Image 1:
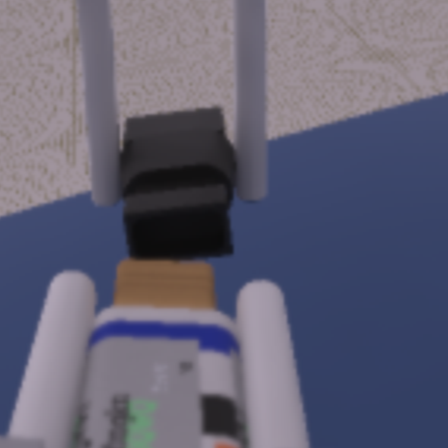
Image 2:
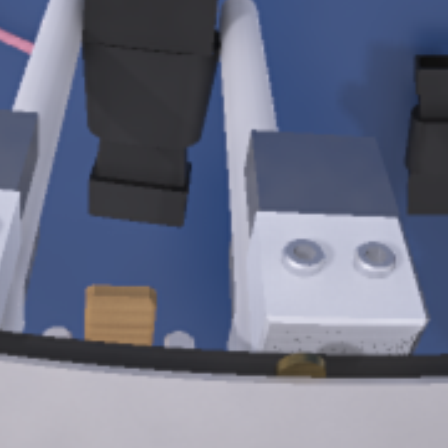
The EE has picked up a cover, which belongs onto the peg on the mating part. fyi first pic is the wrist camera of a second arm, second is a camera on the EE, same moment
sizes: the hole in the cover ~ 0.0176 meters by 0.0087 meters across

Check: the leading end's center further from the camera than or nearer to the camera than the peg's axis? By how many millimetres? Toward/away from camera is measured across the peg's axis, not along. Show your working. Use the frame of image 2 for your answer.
Image 2: leading end at [138, 206], peg at [121, 291]
Image 1: leading end at [178, 234], peg at [165, 276]
Let g be the gap along the axis, d the offset away from image 2's camera, and s the offset to the right in image 2
s ≈ 2.3 mm
In image 2 it looks 18.5 mm out along the axis: 0.74 g + 0.67 d - 0.01 s = 18.5
In image 1 it looks 8.0 mm out along the axis: 0.42 g - 0.9 d + 0.04 s = 8.0
Solving: g = 23.2 mm, d = 2.0 mm
Answer: Further, 2.0 mm
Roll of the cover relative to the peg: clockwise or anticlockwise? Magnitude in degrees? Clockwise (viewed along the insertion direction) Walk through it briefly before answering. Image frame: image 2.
Across its leading end, its midline runs from [92, 200] to [185, 212]
Matched to the peg, that would run from [91, 205] to [185, 207]
So it's rolled about 10° clockwise
Answer: Clockwise, 10°
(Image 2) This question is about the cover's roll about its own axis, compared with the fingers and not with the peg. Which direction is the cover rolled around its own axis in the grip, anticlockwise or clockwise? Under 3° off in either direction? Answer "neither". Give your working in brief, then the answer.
Across its leading end, its midline runs from [92, 200] to [185, 212]
Square in the fingers, that would run from [91, 202] to [186, 210]
So it's rolled about 5° clockwise
Answer: Clockwise
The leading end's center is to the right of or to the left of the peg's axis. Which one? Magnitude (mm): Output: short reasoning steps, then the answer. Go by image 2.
Leading end at [138, 206], peg at [121, 291]
Gap along the axis ≈ 23.1 mm
Pushed straight on, it lands at [132, 286]
Its miss has a component of 10.2 px to the right
Scale that way ≈ 4.36 px/mm
Offset = 10.2 / 4.36 = 2.3 mm
Answer: Right, 2.3 mm
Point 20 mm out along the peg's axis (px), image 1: [165, 231]
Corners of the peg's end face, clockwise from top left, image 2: [93, 284], [149, 286], [149, 297], [93, 295]
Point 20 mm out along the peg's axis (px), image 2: [126, 222]
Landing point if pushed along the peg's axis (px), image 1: [178, 287]
